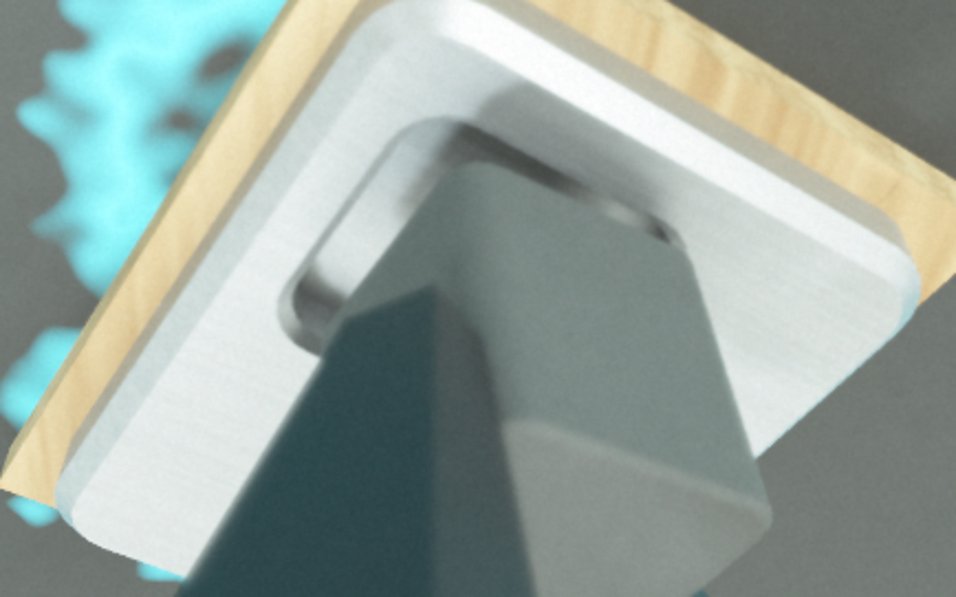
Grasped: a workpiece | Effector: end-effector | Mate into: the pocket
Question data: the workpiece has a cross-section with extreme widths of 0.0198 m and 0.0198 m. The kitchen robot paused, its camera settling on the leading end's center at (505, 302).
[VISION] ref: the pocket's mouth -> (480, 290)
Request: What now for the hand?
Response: Tilt the workpiece's rear end 5 deg to the left and 4 deg nearer to the camera, pivoting on its leading end. Shift the workpiece 1.8 mm to the left and 2.3 mm further from the camera. Then slide it straight in.

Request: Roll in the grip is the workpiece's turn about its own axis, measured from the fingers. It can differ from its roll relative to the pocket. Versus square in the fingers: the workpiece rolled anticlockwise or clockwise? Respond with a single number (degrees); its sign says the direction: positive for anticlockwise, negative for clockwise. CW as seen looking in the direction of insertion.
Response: 25
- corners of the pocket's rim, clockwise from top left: (429, 110), (696, 253), (521, 436), (271, 325)
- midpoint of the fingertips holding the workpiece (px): (549, 466)
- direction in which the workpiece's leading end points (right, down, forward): [-0.12, -0.69, 0.72]
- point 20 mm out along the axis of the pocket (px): (483, 504)
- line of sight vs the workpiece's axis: 45 deg
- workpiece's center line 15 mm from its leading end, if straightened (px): (511, 466)
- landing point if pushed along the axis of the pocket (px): (504, 264)
